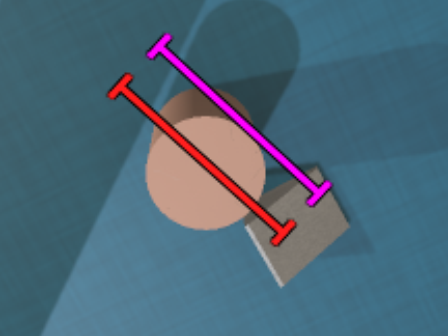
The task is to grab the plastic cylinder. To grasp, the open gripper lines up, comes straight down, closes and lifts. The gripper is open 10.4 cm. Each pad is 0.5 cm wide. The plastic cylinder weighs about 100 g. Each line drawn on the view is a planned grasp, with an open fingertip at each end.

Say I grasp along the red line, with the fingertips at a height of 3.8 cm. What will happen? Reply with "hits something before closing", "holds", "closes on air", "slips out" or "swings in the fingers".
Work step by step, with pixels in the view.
Open fingertips: [120, 86] and [283, 232]
Way in: clear.
The fingers overlap it by 1.6 cm from their tips.
Width at the pads: 5.1 cm
Once gripped, the pads press on it head-on.
Weight: about 100 g
Center of mass: [204, 153], 0.1 cm horizontally from the middle of where it's gripped
The pads can hold that.
Answer: holds
